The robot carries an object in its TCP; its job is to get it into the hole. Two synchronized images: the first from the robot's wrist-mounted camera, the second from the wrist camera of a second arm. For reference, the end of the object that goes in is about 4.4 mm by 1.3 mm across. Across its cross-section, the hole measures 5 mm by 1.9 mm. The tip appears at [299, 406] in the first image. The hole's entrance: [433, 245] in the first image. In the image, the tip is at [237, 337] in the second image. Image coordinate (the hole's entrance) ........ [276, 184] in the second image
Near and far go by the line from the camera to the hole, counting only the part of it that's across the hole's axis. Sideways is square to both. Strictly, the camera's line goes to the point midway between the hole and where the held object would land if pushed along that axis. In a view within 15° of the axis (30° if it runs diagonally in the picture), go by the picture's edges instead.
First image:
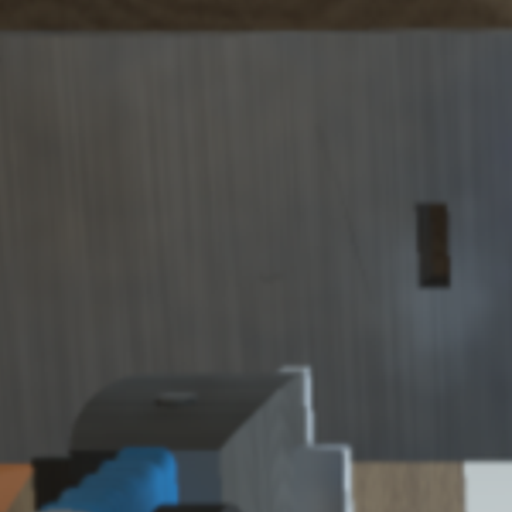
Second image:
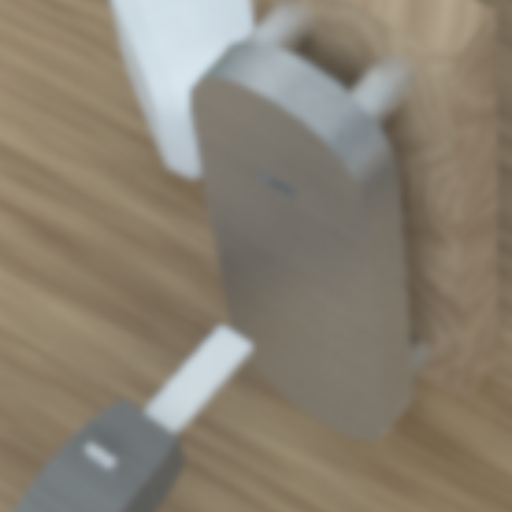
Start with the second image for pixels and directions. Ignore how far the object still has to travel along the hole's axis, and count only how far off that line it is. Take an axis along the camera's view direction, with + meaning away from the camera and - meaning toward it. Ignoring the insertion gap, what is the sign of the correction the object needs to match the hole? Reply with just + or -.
-
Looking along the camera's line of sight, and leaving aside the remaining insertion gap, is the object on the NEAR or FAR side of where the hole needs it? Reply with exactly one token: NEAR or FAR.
FAR
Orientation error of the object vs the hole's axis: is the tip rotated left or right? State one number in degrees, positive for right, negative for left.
1
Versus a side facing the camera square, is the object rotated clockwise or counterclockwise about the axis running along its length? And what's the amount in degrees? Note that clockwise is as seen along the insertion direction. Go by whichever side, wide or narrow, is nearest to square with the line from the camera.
Can't tell exactly from this view: somewhere between 9° clockwise and 35° counterclockwise. A closer look or another angle would help.
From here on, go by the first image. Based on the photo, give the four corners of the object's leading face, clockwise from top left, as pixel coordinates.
[285, 365], [309, 365], [313, 447], [289, 447]
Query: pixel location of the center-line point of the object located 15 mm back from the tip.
[241, 460]
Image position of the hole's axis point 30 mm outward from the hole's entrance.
[345, 325]
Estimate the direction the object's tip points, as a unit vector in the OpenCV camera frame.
[-0.01, -0.23, 0.97]
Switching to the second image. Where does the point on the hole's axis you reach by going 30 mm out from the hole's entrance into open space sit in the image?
[106, 375]
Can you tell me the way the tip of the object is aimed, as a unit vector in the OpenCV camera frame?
[0.60, -0.66, 0.45]
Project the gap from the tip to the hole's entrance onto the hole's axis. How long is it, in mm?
16 mm
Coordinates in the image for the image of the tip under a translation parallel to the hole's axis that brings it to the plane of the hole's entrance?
[325, 236]
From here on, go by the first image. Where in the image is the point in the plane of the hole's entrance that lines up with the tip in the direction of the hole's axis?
[351, 355]
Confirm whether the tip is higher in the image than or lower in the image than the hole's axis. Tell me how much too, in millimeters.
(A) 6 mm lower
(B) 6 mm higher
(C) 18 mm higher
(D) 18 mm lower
A
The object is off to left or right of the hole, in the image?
Left
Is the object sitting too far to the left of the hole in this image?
Yes
